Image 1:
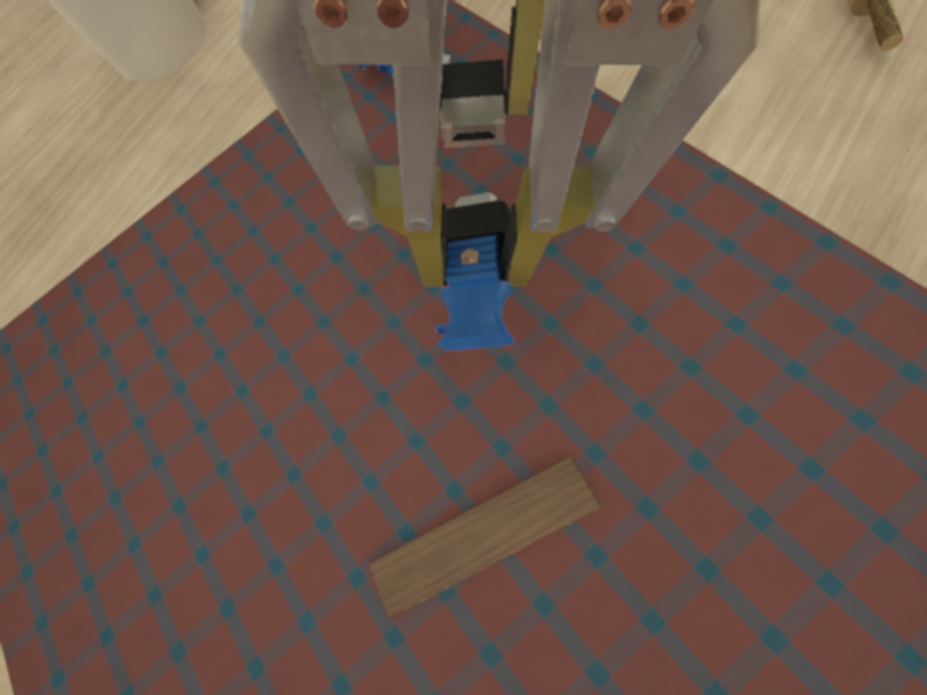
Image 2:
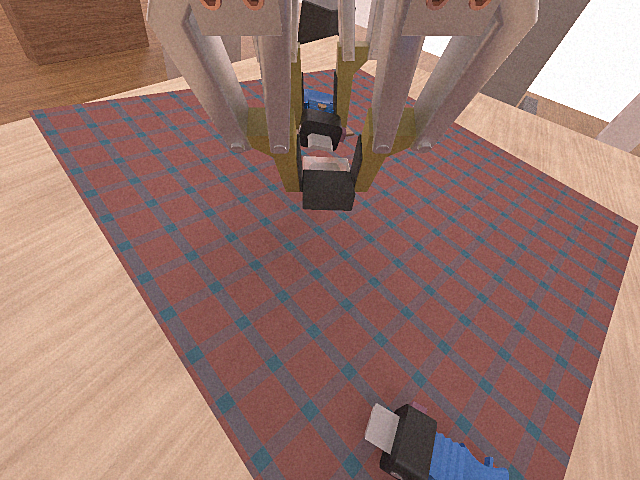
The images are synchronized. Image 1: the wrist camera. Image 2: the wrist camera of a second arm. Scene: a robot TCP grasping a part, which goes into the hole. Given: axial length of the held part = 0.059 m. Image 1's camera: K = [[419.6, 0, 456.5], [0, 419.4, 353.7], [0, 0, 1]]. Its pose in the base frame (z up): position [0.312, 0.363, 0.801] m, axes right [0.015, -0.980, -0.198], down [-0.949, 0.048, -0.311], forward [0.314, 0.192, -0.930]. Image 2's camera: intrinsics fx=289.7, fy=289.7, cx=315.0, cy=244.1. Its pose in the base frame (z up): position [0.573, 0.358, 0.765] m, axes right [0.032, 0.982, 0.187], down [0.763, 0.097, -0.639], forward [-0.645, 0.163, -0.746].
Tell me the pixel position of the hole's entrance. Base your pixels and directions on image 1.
(473, 136)
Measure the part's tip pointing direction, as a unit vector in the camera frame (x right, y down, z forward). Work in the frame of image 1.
[0.01, -0.92, 0.39]
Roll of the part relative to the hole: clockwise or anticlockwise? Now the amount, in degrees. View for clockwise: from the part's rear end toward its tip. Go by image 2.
Anticlockwise, 9°
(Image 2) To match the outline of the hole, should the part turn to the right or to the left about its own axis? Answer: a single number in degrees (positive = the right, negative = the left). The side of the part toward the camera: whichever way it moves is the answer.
-9
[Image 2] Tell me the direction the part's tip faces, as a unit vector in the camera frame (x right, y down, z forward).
[0.04, 0.81, -0.58]
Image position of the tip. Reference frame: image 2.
(321, 148)
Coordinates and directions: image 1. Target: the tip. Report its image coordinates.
(475, 197)
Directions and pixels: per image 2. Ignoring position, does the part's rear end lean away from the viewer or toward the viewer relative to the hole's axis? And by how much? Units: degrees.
Toward, 7°
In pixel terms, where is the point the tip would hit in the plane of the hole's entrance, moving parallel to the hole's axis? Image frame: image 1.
(474, 142)
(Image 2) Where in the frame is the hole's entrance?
(324, 165)
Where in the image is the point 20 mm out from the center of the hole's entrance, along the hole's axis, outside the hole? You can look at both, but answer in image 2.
(322, 147)
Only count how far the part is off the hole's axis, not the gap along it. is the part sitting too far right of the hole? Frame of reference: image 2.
no
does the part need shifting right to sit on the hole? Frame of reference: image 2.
yes
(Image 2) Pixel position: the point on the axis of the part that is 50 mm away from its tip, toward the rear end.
(317, 104)
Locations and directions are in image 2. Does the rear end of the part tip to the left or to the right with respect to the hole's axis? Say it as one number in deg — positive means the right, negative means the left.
+1
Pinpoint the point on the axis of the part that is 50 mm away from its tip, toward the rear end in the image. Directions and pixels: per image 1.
(475, 317)
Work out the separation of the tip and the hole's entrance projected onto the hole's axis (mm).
25 mm
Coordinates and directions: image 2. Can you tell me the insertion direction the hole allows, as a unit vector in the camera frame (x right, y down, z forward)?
[0.04, 0.73, -0.68]
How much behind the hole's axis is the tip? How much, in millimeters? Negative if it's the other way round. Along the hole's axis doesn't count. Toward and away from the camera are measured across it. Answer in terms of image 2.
+3
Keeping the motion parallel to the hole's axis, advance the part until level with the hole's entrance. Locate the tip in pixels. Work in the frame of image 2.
(323, 171)
